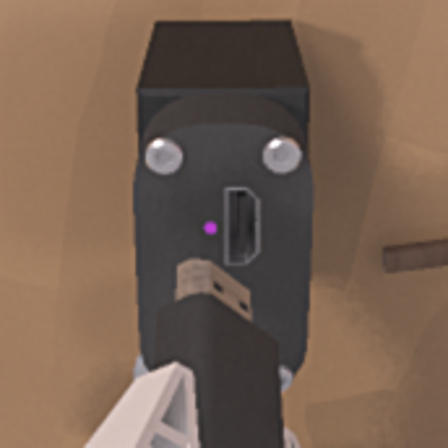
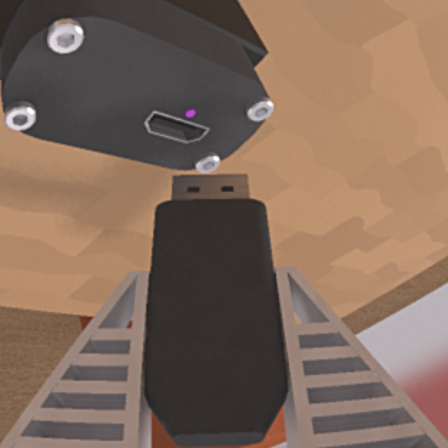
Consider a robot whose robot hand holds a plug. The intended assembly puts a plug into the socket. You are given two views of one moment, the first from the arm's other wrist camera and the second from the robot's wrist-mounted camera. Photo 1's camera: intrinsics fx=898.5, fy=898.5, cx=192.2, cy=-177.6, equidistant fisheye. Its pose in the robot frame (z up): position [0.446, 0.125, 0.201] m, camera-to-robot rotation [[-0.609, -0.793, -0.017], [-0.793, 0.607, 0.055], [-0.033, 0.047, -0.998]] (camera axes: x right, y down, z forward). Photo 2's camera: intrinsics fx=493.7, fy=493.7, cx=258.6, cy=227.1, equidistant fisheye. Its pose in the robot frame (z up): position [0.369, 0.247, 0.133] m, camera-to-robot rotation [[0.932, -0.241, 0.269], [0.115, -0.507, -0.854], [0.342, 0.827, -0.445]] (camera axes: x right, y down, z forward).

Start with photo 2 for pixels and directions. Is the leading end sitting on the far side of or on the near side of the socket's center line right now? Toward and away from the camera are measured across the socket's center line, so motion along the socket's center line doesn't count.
Near side
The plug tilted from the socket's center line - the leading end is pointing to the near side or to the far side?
Far side
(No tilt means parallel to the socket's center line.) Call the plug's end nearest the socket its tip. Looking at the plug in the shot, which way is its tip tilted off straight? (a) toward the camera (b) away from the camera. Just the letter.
b
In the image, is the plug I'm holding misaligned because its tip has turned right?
Yes
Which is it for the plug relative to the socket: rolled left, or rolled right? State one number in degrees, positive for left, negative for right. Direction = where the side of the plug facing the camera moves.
38
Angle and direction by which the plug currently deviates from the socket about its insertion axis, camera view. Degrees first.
38° counterclockwise
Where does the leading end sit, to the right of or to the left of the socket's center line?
Right
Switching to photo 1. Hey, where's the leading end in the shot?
(218, 280)
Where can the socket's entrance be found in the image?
(242, 227)
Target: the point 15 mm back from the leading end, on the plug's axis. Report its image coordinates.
(219, 361)
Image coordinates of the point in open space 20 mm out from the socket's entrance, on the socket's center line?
(244, 288)
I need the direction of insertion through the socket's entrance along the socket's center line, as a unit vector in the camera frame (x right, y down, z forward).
[0.03, -0.05, 1.00]
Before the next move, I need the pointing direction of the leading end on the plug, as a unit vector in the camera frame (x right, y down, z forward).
[0.01, -0.39, 0.92]
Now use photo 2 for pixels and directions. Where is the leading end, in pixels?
(210, 182)
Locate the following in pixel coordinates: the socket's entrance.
(175, 128)
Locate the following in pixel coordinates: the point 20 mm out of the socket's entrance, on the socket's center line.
(201, 203)
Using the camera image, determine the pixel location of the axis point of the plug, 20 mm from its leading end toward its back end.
(212, 266)
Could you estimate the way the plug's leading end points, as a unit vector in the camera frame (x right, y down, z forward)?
[-0.08, -0.75, 0.66]
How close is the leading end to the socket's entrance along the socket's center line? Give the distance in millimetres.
17.7 mm
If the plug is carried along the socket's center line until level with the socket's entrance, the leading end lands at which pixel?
(186, 116)
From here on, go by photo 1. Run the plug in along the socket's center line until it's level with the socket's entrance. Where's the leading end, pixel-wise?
(219, 227)
